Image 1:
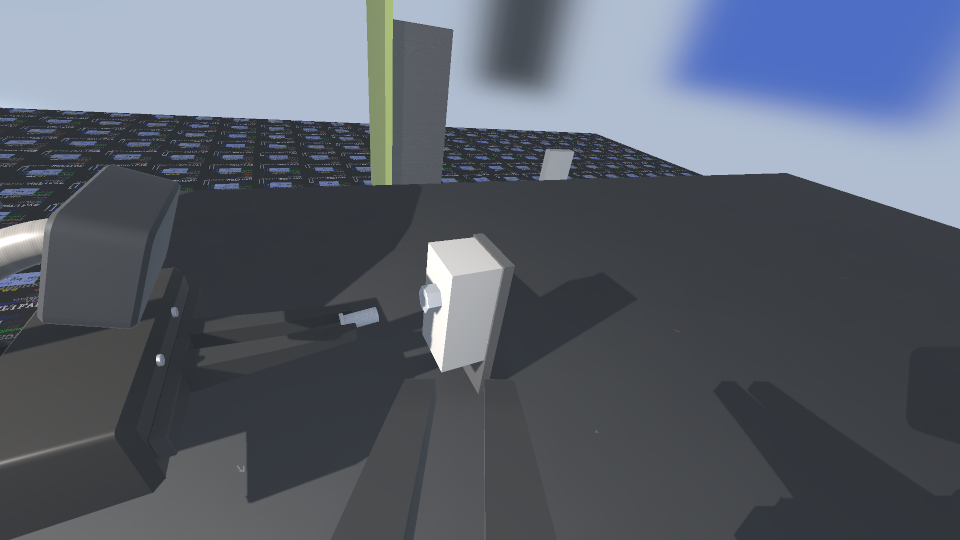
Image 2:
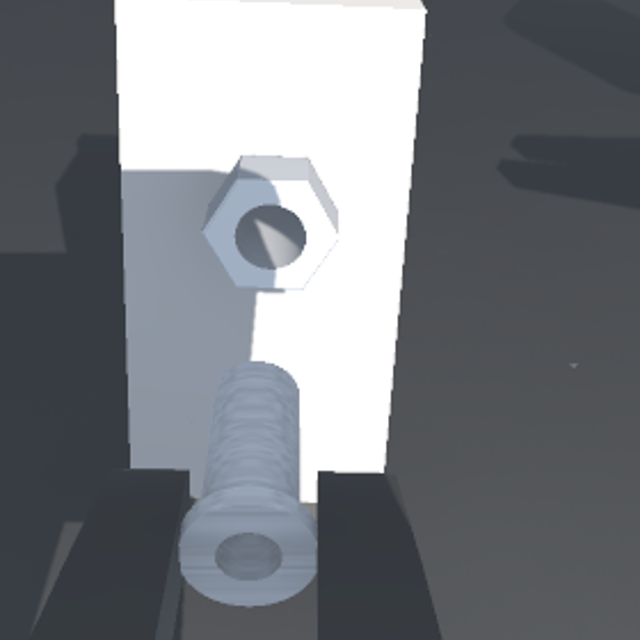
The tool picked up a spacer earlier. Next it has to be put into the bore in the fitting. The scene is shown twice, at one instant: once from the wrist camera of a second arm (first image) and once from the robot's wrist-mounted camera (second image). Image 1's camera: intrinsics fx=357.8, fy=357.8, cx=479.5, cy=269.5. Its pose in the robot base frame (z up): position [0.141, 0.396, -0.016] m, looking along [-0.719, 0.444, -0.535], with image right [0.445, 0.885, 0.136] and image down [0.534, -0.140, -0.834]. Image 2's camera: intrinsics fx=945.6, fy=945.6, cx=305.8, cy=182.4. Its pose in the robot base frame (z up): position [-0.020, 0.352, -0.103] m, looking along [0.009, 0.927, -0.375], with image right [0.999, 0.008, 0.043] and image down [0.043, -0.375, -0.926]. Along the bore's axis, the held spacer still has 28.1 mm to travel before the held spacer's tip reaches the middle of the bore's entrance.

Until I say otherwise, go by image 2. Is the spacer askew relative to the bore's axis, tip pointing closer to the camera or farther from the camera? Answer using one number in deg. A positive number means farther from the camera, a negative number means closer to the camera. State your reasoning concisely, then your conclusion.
Tip at x=256, y=395
20 mm back along its center line: x=248, y=553
If it were straight, that would be at x=242, y=537
The difference has a component of 16.2 px farther from the camera
At about 9.51 px/mm, that's 16.2 / 9.51 = 1.7 mm
Its tail end leans asin(1.7 / 20) = 5° that way, so its tip points closer to the camera
Final answer: -5

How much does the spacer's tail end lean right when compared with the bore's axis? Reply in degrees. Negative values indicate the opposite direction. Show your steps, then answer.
Tip at x=256, y=395
20 mm back along its center line: x=248, y=553
If it were straight, that would be at x=242, y=537
The difference has a component of 7.7 px right
At about 12.16 px/mm, that's 7.7 / 12.16 = 0.6 mm
Its tail end leans asin(0.6 / 20) = 2° that way, so its tip points left
Final answer: 2

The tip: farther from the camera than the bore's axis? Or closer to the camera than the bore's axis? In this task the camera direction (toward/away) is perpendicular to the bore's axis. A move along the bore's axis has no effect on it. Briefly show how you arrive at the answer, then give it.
Image 2: tip at x=256, y=395, bore at x=270, y=237
Image 1: tip at x=377, y=314, bore at x=423, y=299
Let g be the gap along the axis, d the offset away from image 2's camera, and s the offset to the right in image 2
s ≈ 0.2 mm
In image 2 it looks 16.1 mm out along the axis: 0.43 g + 0.9 d = 16.1
In image 1 it looks 27.8 mm out along the axis: 0.96 g + 0.2 d - 0.21 s = 27.8
Solving: g = 28.1 mm, d = 4.5 mm
Final answer: Farther
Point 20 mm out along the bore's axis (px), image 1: x=390, y=305
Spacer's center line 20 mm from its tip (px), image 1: x=341, y=323
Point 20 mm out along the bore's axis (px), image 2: x=262, y=316
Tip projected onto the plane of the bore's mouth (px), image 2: x=268, y=268
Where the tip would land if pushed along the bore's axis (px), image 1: x=422, y=305

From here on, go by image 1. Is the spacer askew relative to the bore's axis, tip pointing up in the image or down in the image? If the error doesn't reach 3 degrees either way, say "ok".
Up

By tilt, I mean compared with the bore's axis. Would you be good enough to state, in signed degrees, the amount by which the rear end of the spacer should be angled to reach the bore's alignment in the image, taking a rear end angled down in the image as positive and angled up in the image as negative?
-5°
